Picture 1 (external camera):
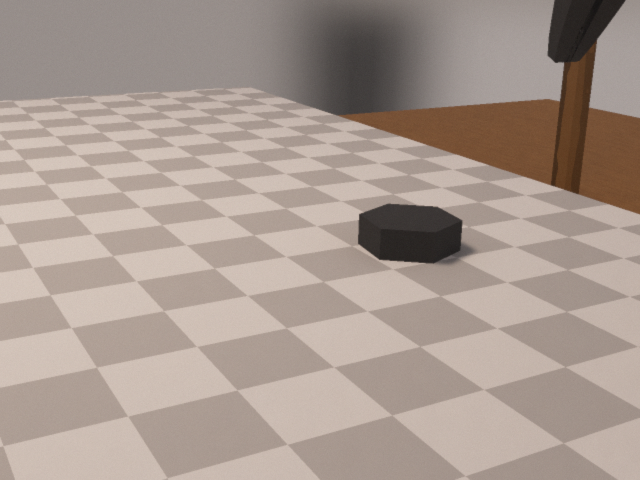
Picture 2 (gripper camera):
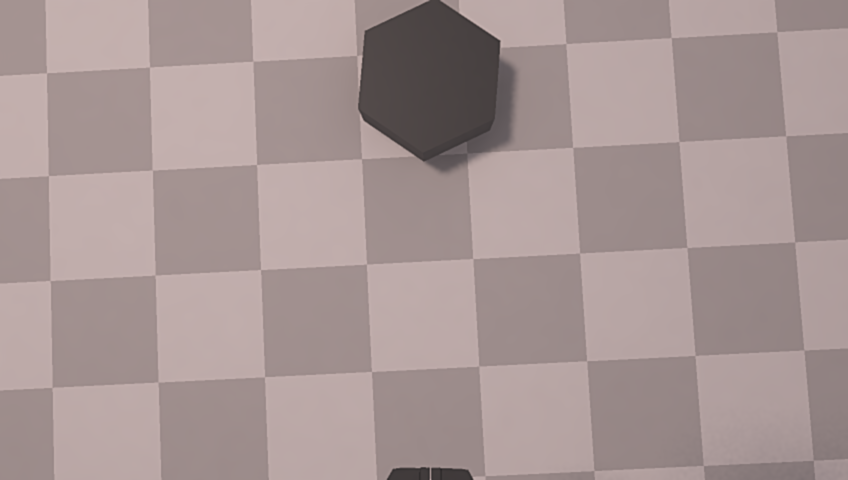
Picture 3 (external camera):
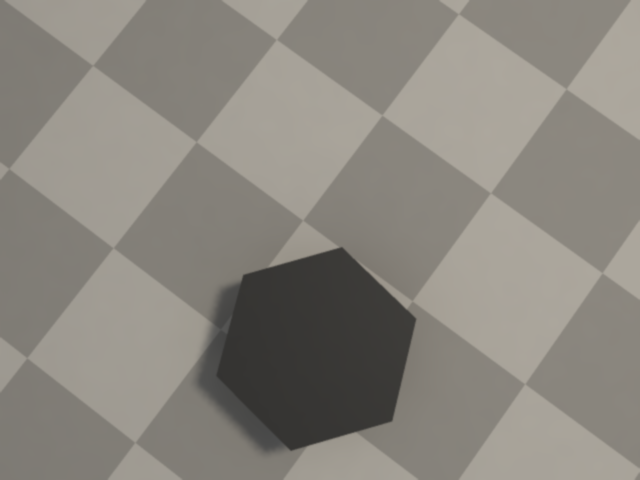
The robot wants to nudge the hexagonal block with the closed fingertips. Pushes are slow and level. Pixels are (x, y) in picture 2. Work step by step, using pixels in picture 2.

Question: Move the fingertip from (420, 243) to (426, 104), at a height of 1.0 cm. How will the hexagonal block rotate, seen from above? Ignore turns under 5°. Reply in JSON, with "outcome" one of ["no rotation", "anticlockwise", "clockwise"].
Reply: Center of mass: (429, 82)
Looking along the push, its line passes 0.1 cm left of the center of mass.
That leaves almost no lever to turn it.
Answer: {"outcome": "no rotation"}
